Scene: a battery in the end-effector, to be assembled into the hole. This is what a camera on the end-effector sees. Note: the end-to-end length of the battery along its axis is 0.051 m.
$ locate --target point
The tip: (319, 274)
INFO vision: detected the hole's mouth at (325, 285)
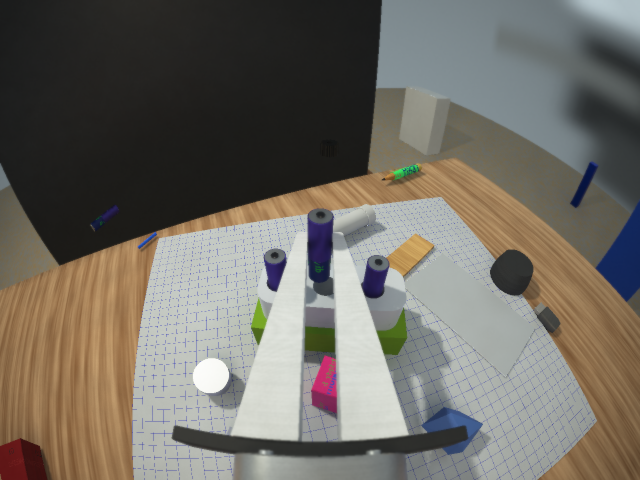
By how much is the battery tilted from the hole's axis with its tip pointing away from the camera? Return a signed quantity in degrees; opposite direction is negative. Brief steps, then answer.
If it were straight, the battery would be seen about 40° from end-on
It's seen about 39° from end-on
Its tail end leans 40 - 39 = 1° toward the camera, so its tip points away from the camera
Answer: 1
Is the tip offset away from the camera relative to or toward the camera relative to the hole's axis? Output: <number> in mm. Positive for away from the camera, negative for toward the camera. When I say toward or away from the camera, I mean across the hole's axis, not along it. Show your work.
Tip at (319, 274), hole at (325, 285)
Gap along the axis ≈ 9.3 mm
Pushed straight in, it lands at (319, 283)
Its miss has a component of 2.2 px away from the camera
Scale that way ≈ 1.14 px/mm
Offset = 2.2 / 1.14 = 1.9 mm
Answer: 1.9
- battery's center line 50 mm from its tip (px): (320, 215)
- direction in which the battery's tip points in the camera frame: [-0.02, 0.72, 0.69]
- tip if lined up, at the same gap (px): (325, 277)
